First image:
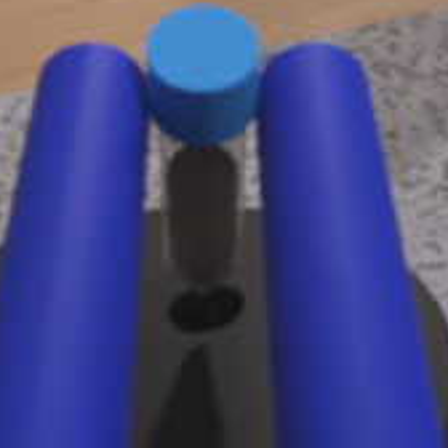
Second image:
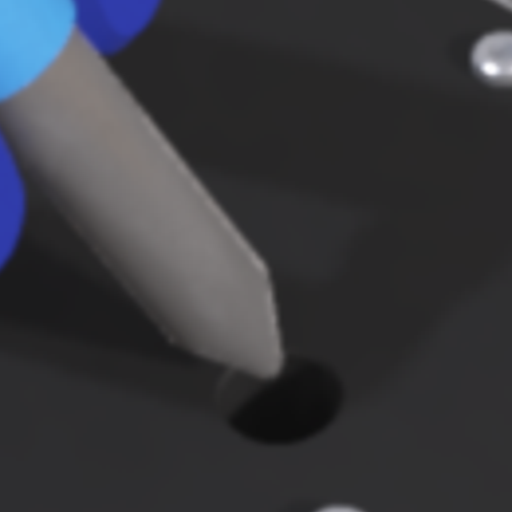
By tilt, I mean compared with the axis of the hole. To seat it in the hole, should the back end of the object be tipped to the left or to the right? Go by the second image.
right

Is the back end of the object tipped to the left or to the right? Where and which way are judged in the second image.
left

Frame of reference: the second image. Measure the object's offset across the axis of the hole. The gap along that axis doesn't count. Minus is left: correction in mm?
1 mm

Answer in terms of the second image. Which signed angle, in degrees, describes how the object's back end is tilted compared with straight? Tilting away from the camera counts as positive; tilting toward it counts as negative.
+2°

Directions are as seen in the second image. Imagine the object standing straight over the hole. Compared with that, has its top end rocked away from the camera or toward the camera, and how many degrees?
Away from the camera, 2 degrees.

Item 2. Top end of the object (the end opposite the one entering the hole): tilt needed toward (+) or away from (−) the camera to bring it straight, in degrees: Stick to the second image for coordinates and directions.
2°
